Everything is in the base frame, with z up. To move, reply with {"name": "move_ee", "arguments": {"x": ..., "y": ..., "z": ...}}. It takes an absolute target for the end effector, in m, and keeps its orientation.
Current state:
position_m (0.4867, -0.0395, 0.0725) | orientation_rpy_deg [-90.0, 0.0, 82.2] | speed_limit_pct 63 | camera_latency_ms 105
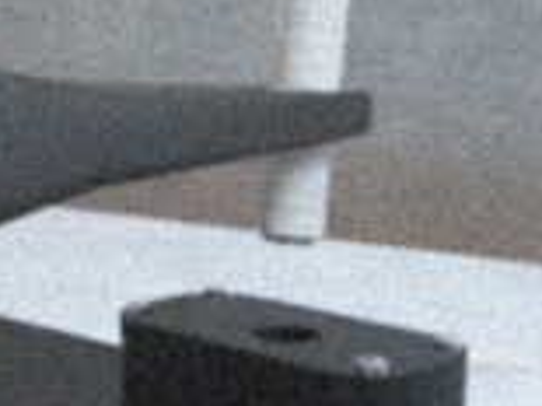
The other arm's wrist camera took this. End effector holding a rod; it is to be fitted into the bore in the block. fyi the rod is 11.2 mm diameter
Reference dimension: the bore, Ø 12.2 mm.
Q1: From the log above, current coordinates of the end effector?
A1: (0.4867, -0.0395, 0.0725)
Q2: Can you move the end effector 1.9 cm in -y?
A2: {"name": "move_ee", "arguments": {"x": 0.4867, "y": -0.0585, "z": 0.0725}}
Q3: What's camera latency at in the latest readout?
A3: 105 ms
